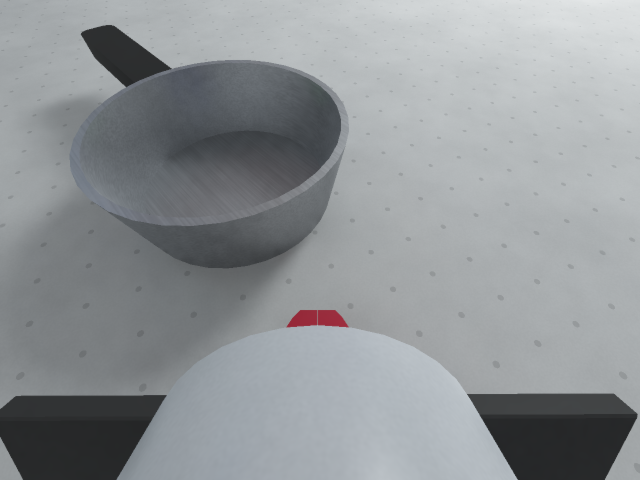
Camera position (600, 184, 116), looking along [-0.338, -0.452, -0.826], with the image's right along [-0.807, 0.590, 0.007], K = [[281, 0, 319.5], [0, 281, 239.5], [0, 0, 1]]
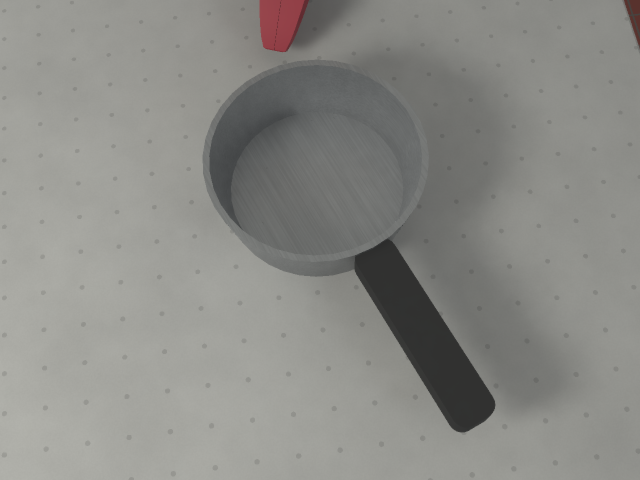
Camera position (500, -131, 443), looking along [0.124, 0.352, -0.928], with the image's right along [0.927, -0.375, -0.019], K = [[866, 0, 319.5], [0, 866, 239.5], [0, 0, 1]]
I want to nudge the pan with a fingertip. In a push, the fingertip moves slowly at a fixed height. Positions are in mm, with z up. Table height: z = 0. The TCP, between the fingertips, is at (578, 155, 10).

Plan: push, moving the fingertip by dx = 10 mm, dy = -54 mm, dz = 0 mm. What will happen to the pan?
It slides, and turns clockwise by about 10° (seen from above).

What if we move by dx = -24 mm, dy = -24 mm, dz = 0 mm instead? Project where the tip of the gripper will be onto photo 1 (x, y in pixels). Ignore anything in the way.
(329, 244)

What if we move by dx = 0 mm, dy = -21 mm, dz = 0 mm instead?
(288, 277)

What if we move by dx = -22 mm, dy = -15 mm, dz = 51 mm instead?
(348, 168)
